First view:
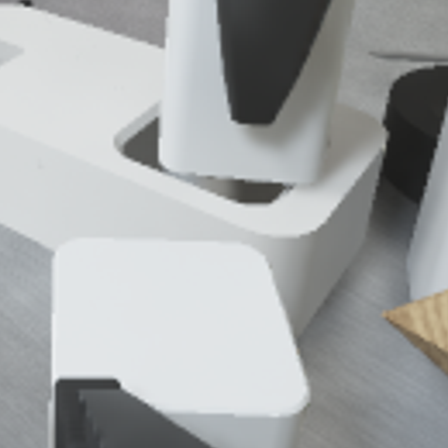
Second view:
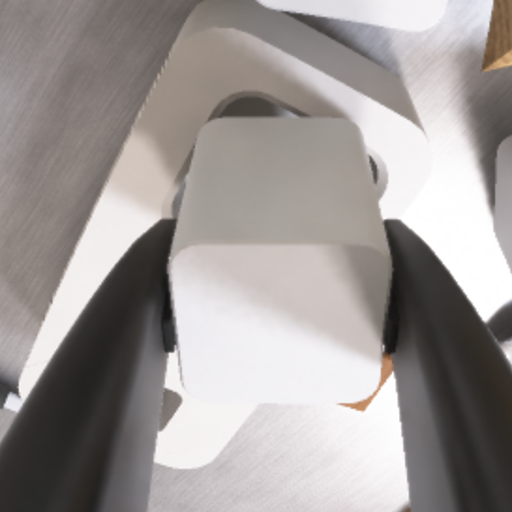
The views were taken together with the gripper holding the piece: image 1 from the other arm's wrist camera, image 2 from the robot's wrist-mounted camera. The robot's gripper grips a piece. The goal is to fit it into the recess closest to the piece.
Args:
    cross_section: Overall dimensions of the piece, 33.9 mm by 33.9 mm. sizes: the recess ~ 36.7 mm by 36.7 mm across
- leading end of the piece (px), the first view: (235, 138)
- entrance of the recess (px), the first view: (221, 139)
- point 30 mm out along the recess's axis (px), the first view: (237, 20)
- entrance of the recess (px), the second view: (272, 197)
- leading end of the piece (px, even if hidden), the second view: (280, 190)
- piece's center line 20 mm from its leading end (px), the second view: (280, 242)
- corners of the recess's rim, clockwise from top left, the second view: (236, 88), (391, 169), (303, 291), (160, 225)
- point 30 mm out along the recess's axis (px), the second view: (271, 280)
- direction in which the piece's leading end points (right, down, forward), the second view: [0.01, -0.57, 0.82]
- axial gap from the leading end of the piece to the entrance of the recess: 1.6 mm
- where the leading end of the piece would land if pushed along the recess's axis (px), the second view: (280, 186)
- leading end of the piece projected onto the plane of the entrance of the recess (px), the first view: (234, 144)
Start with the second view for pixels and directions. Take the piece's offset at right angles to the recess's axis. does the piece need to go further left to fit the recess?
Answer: yes
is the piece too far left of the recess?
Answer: no
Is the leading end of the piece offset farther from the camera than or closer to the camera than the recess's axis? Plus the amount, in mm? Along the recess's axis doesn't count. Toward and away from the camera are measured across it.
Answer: 2.7 mm closer
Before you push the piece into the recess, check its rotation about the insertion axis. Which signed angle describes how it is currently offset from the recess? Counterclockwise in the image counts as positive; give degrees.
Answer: +29°
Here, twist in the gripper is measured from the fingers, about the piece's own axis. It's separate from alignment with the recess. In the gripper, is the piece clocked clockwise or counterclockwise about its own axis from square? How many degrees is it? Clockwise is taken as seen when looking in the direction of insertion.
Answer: 0°
